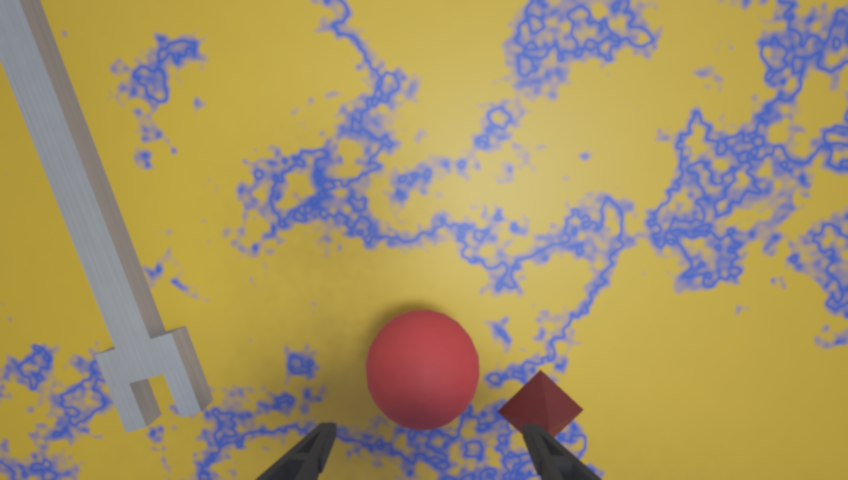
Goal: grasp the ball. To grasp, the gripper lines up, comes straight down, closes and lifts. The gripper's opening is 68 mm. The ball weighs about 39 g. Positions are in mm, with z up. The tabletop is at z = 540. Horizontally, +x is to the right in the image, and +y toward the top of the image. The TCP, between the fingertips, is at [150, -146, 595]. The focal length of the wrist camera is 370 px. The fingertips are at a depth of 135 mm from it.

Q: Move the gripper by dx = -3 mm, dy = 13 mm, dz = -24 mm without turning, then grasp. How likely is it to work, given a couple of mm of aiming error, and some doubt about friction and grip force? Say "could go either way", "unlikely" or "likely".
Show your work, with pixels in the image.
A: Open fingertips: [343, 365] and [502, 366]
Their height above the table: 30 mm
Way in: clear.
The fingers overlap it by 19 mm from their tips.
Width at the pads: 47 mm
Once gripped, the pads press on it about 10° from head-on.
Weight: about 39 g
Center of mass: [422, 366], 3 mm horizontally from the middle of where it's gripped
The pads can hold that.
Answer: likely

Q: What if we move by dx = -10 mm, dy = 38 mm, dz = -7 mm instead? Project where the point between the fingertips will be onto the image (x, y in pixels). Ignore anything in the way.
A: [402, 322]

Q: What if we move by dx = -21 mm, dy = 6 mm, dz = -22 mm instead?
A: [380, 384]

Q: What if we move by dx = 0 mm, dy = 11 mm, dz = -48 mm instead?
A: [429, 348]

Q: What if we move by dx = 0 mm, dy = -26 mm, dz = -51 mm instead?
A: [429, 416]

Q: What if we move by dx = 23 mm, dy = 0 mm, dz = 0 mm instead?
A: [492, 430]

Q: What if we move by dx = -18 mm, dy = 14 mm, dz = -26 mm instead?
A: [387, 361]

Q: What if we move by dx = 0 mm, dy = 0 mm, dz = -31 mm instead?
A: [429, 387]
